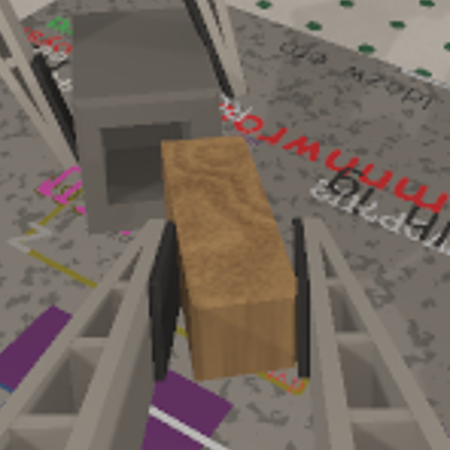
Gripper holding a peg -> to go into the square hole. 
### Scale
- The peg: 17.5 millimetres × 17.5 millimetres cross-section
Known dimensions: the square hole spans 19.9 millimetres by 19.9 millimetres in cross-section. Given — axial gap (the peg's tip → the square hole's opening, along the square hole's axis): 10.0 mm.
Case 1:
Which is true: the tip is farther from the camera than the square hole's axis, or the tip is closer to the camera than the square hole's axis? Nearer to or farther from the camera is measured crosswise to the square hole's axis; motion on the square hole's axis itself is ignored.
Closer
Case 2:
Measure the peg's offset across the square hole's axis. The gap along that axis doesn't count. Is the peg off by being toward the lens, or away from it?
Toward the lens, 1 mm.
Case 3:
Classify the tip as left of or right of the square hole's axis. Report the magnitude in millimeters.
11 mm right
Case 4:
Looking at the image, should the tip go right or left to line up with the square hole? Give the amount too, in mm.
11 mm left
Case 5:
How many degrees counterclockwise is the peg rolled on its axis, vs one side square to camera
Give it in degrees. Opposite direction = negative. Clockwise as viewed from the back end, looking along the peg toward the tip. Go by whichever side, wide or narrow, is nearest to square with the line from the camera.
-10
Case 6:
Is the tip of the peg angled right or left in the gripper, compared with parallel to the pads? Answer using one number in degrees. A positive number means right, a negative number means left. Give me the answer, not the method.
-11
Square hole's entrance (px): (148,163)
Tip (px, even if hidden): (203,171)
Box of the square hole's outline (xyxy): [99, 120, 194, 205]
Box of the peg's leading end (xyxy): [165, 137, 239, 205]
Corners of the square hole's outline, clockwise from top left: (99,128), (190,120), (194,196), (107,205)
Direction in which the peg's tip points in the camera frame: [-0.20, -0.51, 0.83]
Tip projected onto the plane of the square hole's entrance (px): (197,149)
